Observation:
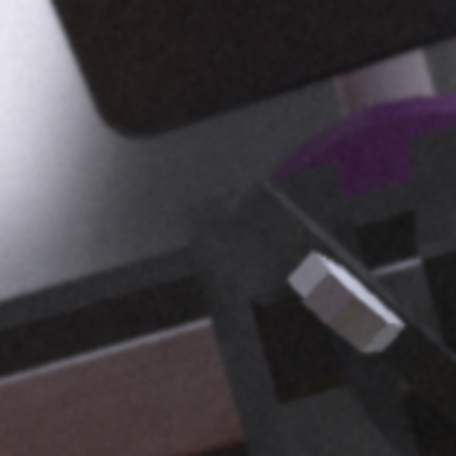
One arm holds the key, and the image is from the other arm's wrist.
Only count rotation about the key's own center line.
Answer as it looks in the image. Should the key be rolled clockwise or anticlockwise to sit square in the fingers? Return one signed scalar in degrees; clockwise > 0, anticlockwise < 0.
31.3
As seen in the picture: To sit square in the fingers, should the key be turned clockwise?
yes
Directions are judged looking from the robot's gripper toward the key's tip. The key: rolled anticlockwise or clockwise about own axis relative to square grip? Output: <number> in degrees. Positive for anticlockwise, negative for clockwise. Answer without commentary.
-31.3
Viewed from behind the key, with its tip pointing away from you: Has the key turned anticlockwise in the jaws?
no
